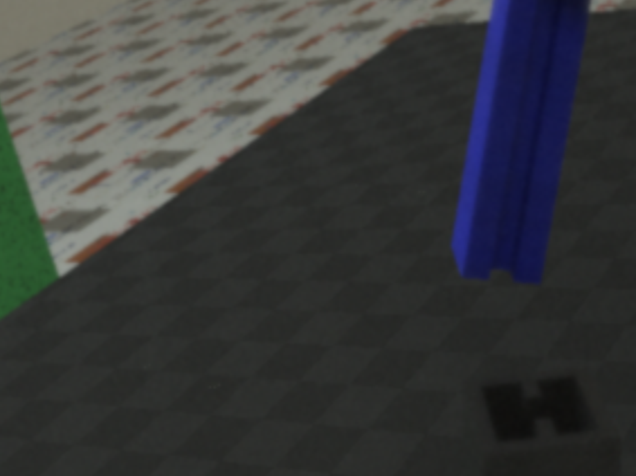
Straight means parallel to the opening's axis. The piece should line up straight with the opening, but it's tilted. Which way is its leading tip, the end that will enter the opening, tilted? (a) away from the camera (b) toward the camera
b
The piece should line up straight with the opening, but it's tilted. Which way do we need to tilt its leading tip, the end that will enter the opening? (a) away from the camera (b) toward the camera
a
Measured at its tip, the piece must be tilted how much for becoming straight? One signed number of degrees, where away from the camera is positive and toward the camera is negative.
+4°
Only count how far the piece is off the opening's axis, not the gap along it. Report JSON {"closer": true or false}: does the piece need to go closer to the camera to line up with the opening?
{"closer": true}
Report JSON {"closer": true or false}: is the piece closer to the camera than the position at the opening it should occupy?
{"closer": false}
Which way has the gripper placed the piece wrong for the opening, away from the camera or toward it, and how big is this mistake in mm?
Away from the camera, 16.2 mm.
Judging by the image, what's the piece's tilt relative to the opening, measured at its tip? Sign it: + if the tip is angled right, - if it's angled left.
-10°
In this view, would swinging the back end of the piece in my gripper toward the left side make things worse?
No
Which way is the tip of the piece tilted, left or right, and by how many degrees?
Left, 10 degrees
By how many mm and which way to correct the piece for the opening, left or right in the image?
3.9 mm right
